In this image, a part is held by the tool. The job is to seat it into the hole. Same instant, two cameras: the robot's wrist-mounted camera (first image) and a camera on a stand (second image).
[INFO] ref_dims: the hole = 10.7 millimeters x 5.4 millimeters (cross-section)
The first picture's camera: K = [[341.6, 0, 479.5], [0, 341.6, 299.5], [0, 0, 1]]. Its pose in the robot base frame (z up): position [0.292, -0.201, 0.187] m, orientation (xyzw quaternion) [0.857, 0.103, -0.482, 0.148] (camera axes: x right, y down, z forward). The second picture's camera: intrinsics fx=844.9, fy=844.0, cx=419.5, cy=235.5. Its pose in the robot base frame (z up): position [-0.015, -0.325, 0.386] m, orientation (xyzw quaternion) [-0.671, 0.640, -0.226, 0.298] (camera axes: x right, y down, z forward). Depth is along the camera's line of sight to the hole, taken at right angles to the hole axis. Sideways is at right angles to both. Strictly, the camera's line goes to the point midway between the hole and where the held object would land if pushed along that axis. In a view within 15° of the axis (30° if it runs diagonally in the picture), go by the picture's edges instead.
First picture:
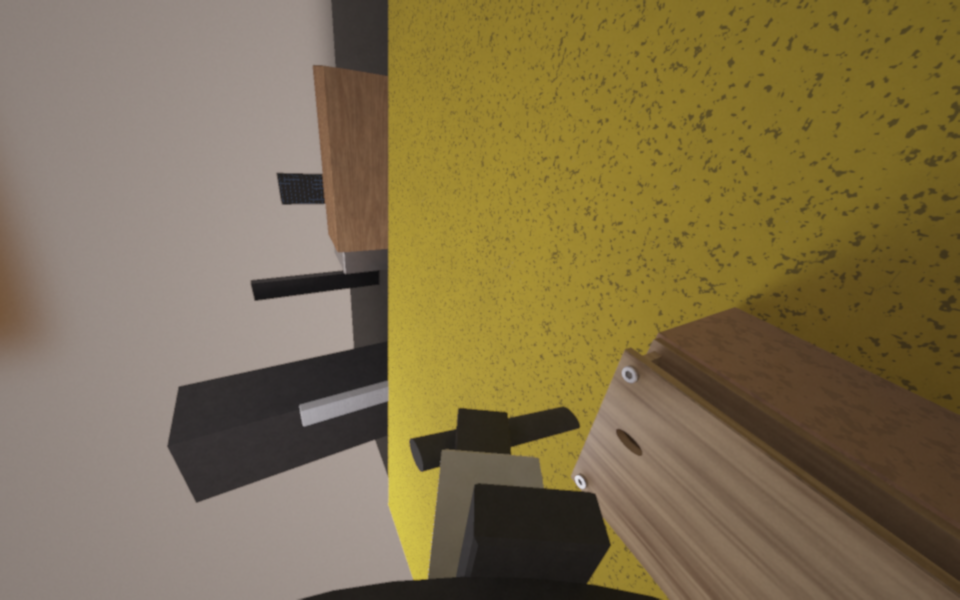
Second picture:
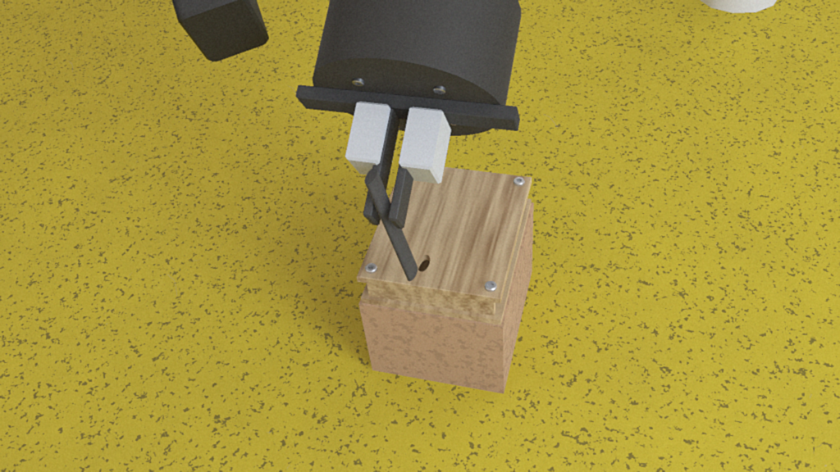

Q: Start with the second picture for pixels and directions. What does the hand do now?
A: Tilt the part's tail end 11 degrees to the right and 3 degrees toward the viewer, pivoting on its leading end. Move the part 5.6 mm to the right and 15.1 mm away from the viewer. Then push it straight in.
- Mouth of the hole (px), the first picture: (628, 441)
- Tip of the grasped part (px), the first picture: (570, 417)
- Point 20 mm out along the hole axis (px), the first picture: (586, 465)
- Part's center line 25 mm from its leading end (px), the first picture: (515, 430)
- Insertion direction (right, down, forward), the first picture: [0.86, -0.15, 0.49]
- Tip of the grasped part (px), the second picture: (412, 272)
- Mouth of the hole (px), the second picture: (423, 263)
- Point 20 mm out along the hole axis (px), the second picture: (420, 233)
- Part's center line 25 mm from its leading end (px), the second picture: (395, 233)
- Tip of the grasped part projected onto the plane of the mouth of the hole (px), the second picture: (414, 289)
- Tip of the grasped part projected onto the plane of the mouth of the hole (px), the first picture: (592, 407)
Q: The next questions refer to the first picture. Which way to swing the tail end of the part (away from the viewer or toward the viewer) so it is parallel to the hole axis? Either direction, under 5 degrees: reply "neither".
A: Away
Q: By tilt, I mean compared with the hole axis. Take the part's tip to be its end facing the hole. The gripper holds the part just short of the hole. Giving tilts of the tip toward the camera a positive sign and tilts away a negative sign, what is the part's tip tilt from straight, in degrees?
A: -10°
